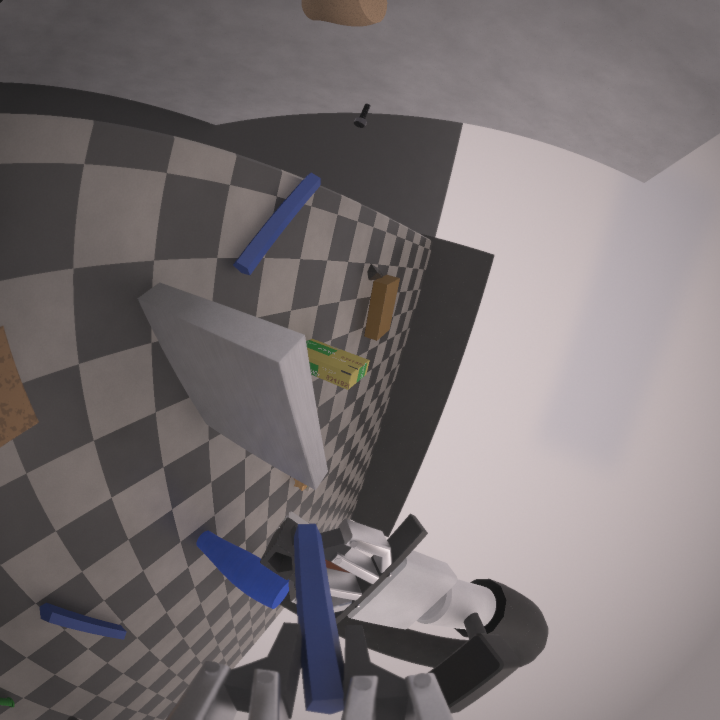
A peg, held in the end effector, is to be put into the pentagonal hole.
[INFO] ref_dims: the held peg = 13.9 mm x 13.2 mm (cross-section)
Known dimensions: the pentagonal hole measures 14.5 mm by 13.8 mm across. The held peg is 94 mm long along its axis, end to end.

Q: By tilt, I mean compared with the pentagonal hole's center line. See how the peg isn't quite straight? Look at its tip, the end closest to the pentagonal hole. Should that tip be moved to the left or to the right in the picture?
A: Right
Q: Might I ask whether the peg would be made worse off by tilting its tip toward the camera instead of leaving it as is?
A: Yes
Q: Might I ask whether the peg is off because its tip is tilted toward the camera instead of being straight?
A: Yes
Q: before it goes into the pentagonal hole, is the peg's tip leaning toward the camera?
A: yes
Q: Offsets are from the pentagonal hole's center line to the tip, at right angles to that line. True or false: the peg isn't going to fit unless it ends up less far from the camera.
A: False
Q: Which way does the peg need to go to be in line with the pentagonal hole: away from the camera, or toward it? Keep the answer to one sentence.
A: It needs to go away from the camera.
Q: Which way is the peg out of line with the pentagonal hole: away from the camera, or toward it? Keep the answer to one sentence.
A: It is out of line toward the camera.
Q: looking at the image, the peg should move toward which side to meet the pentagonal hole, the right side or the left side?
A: the left side
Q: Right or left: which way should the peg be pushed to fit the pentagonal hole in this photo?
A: It should be pushed to the left.
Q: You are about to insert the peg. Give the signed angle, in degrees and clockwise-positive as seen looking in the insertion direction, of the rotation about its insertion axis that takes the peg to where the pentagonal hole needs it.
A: +19°
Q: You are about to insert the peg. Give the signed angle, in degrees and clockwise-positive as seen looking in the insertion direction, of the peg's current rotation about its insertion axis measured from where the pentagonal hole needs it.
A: -19°
